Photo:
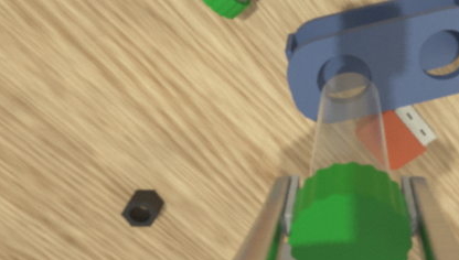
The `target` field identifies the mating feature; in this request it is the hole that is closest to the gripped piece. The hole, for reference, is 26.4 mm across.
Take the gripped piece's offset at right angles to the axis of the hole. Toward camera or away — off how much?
9 mm toward the camera.

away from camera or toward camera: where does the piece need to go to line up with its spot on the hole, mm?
away from camera, 9 mm

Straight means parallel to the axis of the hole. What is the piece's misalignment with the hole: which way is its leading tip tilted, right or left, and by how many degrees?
Right, 4 degrees

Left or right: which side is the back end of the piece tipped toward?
Left

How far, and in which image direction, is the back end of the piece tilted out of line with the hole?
4° to the left
